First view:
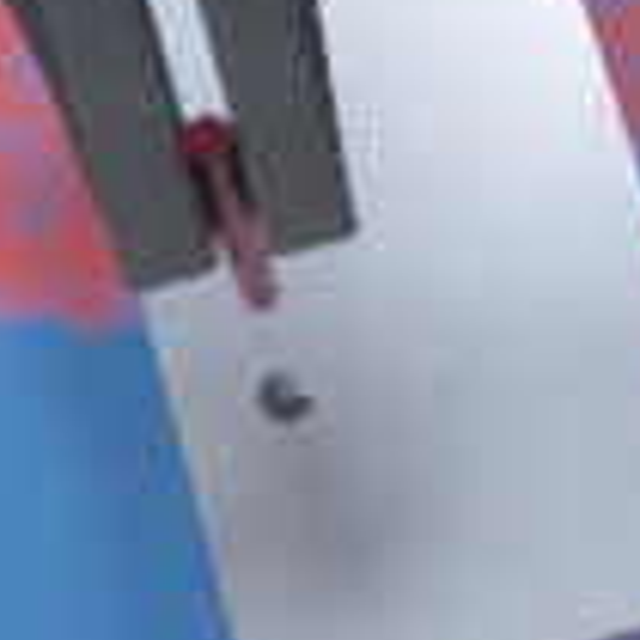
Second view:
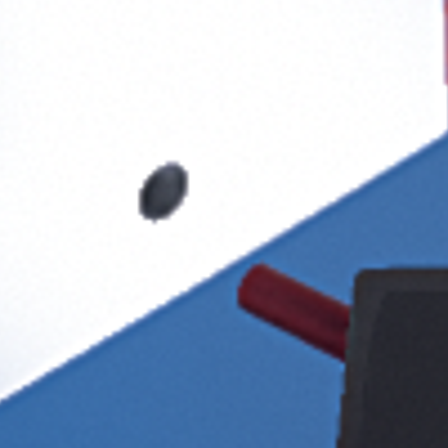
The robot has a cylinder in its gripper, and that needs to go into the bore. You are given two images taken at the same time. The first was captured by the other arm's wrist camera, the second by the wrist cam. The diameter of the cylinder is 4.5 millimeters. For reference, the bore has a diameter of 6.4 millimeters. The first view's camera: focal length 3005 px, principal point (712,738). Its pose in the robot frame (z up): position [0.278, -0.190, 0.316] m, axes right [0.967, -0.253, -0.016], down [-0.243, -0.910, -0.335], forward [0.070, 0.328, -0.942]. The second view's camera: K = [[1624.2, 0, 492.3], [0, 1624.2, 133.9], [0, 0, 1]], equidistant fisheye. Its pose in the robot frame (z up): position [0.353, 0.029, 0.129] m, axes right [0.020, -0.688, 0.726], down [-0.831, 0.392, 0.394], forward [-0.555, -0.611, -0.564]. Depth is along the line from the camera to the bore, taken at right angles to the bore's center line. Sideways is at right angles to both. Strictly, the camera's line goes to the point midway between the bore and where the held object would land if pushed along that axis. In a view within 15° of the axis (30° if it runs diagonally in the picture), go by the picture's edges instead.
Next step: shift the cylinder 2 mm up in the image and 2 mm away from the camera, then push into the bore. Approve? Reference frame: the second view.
No. Tilt the cylinder's tail end 7 degrees down in the image and 4 degrees toward the camera, pivoting on its tip. Then make that move, and guide it straight in.
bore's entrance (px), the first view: (287,395)
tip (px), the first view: (259,292)
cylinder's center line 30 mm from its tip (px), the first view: (221,178)
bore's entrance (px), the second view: (163,192)
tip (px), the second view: (254,287)
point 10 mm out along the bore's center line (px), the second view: (230,238)
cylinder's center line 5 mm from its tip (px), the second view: (298,309)
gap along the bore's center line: 17 mm
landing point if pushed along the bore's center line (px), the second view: (135,202)
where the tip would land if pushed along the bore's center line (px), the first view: (285,368)
